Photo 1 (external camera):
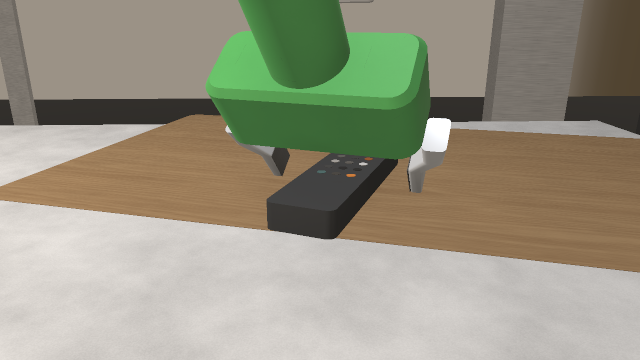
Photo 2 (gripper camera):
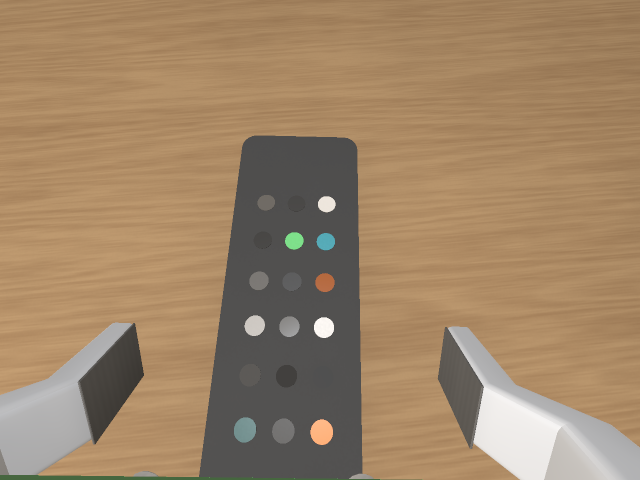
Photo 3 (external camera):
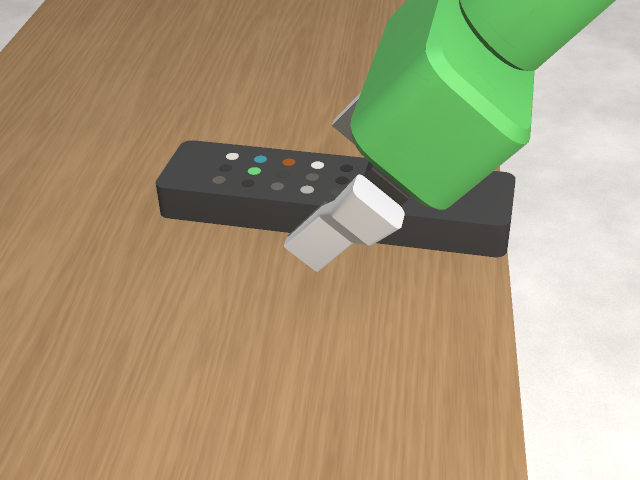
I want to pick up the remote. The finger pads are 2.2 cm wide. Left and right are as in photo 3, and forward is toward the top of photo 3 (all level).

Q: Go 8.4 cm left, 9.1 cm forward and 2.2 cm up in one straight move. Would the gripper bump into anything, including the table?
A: Yes
